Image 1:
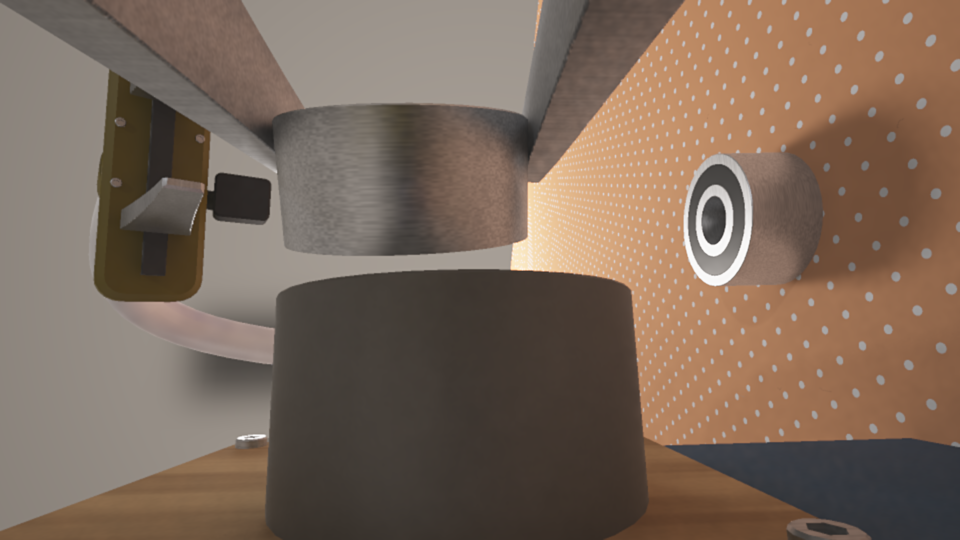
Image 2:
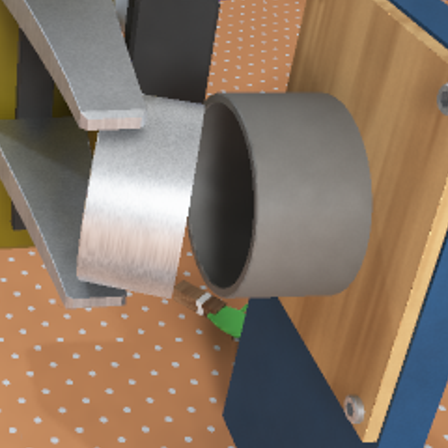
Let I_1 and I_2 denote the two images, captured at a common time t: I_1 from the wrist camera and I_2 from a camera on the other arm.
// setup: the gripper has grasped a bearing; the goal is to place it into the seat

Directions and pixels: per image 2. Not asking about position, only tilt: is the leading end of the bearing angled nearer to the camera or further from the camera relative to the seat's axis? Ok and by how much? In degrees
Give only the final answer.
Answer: 18 degrees nearer
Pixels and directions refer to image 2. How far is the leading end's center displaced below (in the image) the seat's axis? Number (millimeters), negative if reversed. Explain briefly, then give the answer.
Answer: Leading end at (187, 201), seat at (217, 194)
Gap along the axis ≈ 14.7 mm
Pushed straight in, it lands at (246, 200)
Its miss has a component of 6.0 px toward the bottom of the picture
Scale that way ≈ 4.02 px/mm
Offset = 6.0 / 4.02 = 1.5 mm
So: 1.5
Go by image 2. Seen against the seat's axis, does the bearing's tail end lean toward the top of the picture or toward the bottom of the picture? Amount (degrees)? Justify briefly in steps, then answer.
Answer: Leading end at (187, 201)
20 mm back along its center line: (104, 185)
If it were straight, that would be at (105, 202)
The difference has a component of 16.8 px toward the top of the picture
At about 4.19 px/mm, that's 16.8 / 4.19 = 4.0 mm
Its tail end leans asin(4.0 / 20) = 12° that way, so its leading end points toward the bottom of the picture
So: 12 degrees up
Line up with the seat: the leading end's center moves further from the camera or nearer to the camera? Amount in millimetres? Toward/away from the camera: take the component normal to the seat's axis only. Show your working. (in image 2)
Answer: Image 2: leading end at (187, 201), seat at (217, 194)
Image 1: leading end at (410, 237), seat at (457, 299)
Let g be the gap along the axis, d the offset away from image 2's camera, and s the offset downward in image 2
s ≈ 1.5 mm
In image 2 it looks 6.9 mm out along the axis: 0.94 g + 0.35 d = 6.9
In image 1 it looks -9.1 mm across the axis (right is positive): 0.53 d + 0.85 s = -9.1
Solving: g = 14.6 mm, d = -19.6 mm
So: 19.6 mm further
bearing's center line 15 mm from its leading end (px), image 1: (406, 161)
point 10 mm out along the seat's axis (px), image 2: (179, 195)
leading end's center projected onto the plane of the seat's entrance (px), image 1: (410, 310)
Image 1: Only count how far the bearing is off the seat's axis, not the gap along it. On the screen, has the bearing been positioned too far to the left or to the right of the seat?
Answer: It has been positioned too far to the left.
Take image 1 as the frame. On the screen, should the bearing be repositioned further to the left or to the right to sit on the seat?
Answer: It should be repositioned further to the right.
